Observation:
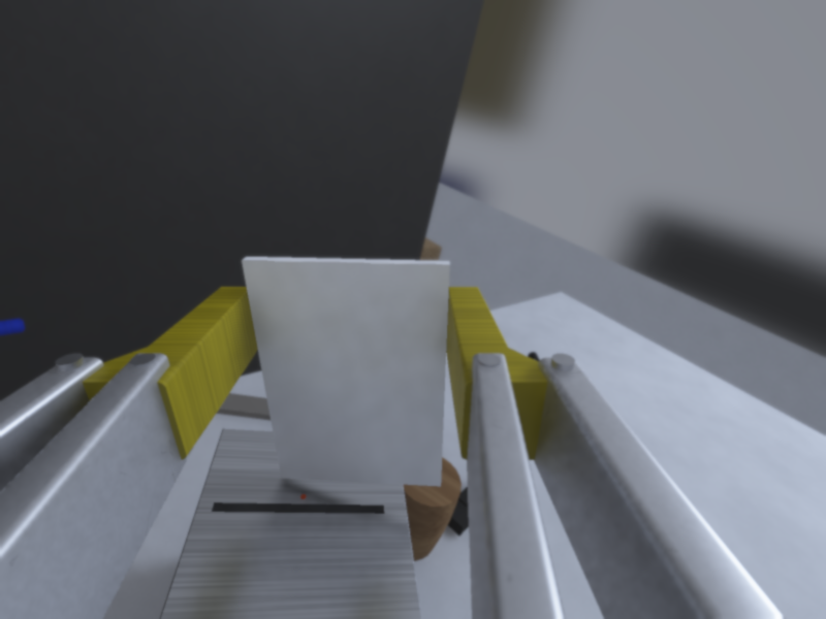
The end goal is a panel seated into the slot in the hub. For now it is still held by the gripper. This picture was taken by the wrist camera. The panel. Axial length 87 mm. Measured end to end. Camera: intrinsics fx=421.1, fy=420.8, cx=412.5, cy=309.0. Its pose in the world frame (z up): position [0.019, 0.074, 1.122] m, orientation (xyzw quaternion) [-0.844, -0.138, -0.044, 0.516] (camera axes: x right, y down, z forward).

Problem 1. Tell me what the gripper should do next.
Swing the panel's upper end 13 degrees right and 3 degrees to the near side, pivoting on its lower end. Twist it 12 degrees counterclockwise, as seen from its upper end. Move the panel 19.2 mm left and 9.1 mm to the near side. Then guide it straight in.
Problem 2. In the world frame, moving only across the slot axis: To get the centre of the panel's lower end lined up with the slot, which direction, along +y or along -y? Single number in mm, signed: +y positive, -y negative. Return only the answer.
-12.7
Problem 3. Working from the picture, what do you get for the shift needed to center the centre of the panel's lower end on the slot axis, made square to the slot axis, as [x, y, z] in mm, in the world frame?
[-17.1, -12.7, 0.0]
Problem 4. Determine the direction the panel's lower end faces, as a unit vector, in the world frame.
[0.22, -0.01, -0.97]
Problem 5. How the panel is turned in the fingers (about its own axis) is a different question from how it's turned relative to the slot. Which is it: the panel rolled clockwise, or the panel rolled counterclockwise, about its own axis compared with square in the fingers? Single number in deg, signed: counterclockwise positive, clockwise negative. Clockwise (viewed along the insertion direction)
-4
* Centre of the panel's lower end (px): (361, 479)
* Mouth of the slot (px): (302, 508)
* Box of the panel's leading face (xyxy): [281, 471, 441, 486]
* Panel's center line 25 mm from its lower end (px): (357, 427)
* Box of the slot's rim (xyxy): [211, 502, 384, 513]
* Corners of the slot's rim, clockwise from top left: (213, 502), (383, 505), (384, 513), (211, 511)
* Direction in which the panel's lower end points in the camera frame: [0.00, 0.90, 0.43]
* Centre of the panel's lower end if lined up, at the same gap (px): (304, 492)
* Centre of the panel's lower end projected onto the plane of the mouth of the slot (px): (357, 494)
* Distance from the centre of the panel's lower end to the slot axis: 21.3 mm
